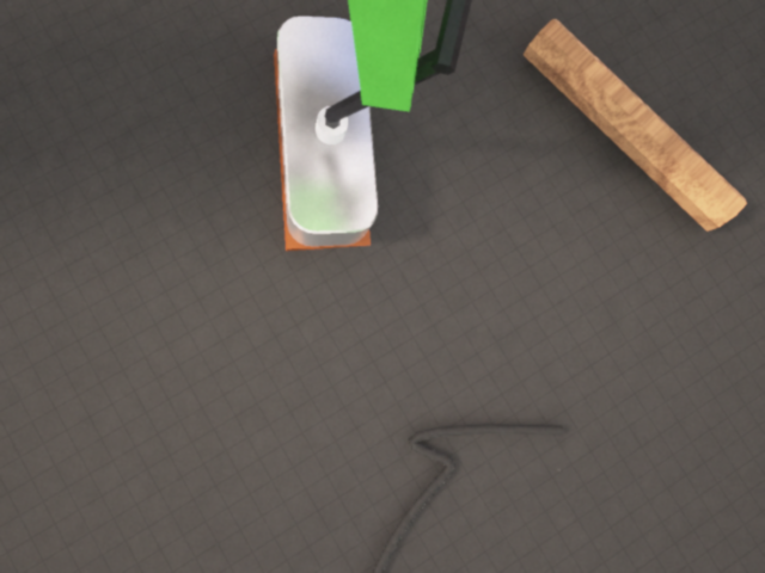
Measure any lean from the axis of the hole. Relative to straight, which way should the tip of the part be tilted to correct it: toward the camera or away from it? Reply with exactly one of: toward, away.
toward
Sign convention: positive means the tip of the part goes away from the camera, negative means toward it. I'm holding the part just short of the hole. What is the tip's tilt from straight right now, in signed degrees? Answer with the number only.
10
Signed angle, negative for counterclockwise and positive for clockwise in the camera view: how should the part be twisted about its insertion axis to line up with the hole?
-15°
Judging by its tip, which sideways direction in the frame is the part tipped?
Left
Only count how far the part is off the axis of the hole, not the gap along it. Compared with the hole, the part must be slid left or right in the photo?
Right
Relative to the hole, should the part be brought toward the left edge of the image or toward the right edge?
It should be brought toward the right edge.
